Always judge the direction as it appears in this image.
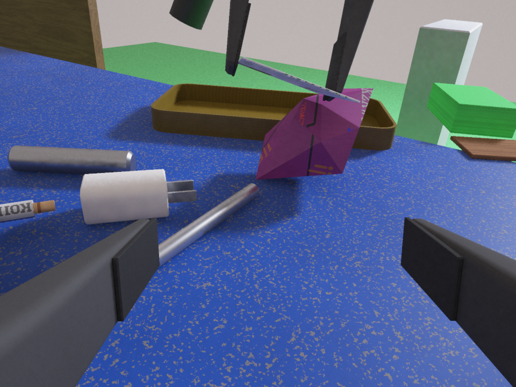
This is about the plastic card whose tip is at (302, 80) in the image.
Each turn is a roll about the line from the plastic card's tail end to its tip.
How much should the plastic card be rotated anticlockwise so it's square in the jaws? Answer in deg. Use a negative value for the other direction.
5

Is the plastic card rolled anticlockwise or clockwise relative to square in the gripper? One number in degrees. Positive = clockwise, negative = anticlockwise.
5
